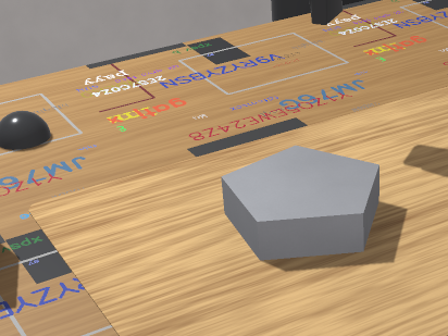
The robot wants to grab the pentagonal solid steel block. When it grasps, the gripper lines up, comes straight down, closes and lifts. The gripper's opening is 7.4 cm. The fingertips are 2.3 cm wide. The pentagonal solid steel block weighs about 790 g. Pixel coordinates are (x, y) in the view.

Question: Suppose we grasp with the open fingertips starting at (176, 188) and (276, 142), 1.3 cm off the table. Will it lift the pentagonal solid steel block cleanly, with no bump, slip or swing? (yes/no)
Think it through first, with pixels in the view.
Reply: Way in: clear.
Between the pads: nothing. They close 1.0 cm to the side of it.
Answer: no
